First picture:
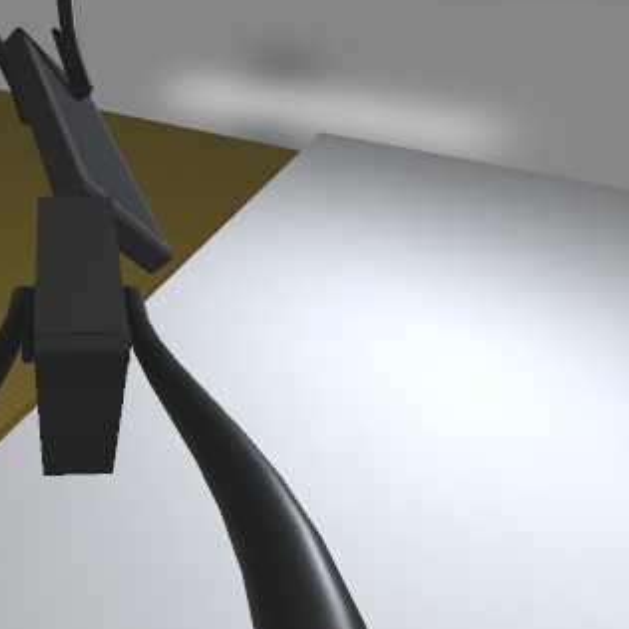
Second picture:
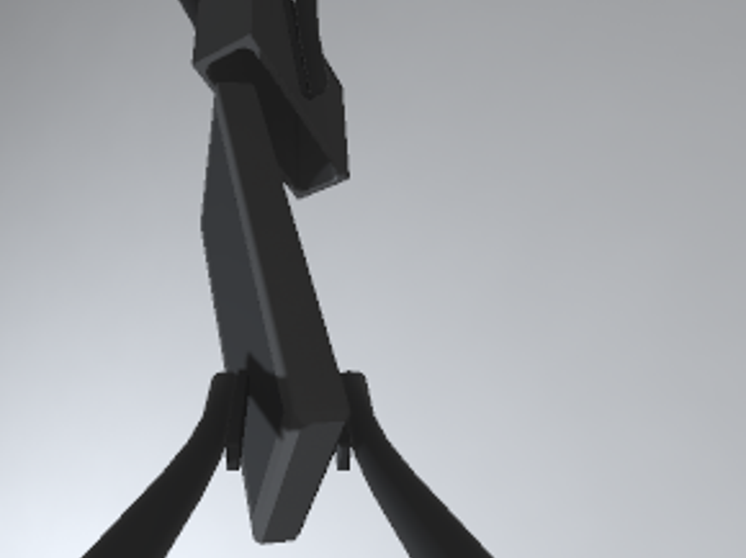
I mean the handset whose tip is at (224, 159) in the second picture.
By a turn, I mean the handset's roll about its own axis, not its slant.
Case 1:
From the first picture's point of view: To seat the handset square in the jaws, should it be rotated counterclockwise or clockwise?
clockwise
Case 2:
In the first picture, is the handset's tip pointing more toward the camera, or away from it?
toward
